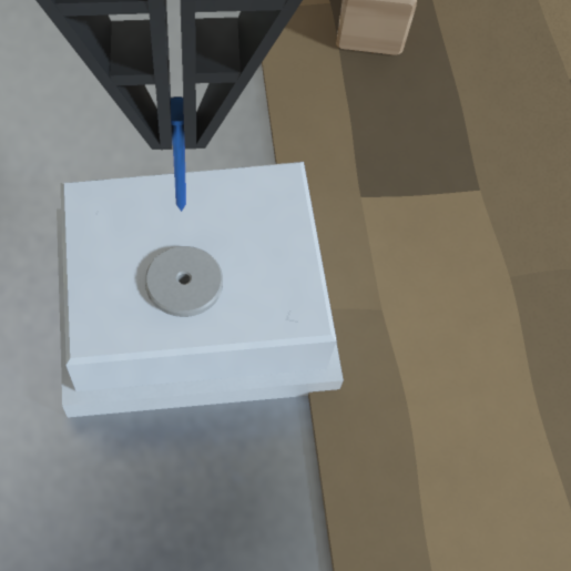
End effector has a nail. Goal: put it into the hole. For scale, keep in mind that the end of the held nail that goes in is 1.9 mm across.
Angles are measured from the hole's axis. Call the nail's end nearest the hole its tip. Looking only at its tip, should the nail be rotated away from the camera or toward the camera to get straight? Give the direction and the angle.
Toward the camera, 7.1°
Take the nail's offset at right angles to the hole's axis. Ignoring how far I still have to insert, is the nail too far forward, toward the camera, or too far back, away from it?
It's too far back.
